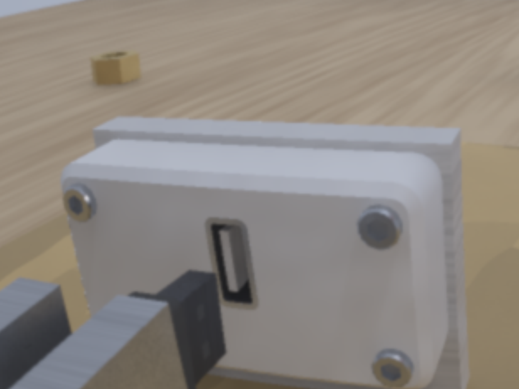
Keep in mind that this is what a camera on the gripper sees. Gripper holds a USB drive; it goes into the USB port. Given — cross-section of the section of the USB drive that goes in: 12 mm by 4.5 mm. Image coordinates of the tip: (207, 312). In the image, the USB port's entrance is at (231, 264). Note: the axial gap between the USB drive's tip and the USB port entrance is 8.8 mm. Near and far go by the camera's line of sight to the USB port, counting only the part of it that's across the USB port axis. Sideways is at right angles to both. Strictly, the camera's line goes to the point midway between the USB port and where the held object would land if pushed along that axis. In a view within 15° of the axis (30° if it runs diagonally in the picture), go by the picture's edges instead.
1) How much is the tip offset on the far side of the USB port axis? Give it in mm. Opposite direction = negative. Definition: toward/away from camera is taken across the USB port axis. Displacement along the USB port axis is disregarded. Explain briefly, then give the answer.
Tip at (207, 312), USB port at (231, 264)
Gap along the axis ≈ 8.8 mm
Pushed straight in, it lands at (234, 282)
Its miss has a component of 11.1 px further from the camera
Scale that way ≈ 5.26 px/mm
Offset = 11.1 / 5.26 = 2.1 mm
So: 2.1
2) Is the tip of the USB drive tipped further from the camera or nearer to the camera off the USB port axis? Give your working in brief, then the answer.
Tip at (207, 312)
10 mm back along its center line: (172, 342)
If it were straight, that would be at (173, 350)
The difference has a component of 4.4 px nearer to the camera
At about 5.34 px/mm, that's 4.4 / 5.34 = 0.8 mm
Its back end leans asin(0.8 / 10) = 5° that way, so its tip points further from the camera
So: further
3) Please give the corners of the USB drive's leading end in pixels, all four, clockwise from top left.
(188, 268), (217, 272), (227, 353), (199, 349)
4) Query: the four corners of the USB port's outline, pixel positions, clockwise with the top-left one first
(210, 222), (241, 225), (253, 304), (223, 301)
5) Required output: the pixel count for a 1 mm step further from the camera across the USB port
5.3
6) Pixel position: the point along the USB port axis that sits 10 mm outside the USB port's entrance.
(200, 297)
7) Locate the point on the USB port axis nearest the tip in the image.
(204, 292)
